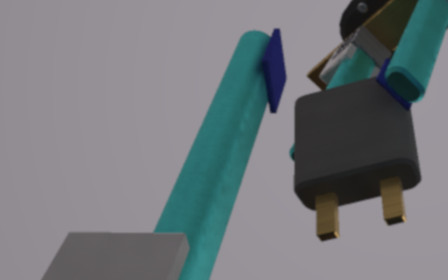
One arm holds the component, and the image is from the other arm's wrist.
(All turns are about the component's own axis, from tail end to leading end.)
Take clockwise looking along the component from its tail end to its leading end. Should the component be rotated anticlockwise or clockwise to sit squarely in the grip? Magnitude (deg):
clockwise, 31°
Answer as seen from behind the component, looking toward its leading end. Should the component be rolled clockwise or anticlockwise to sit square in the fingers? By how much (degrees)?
clockwise, 31°
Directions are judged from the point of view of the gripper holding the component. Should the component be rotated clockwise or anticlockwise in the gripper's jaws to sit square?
clockwise
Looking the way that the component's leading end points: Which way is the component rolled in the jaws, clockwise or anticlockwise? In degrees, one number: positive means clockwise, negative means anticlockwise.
-31
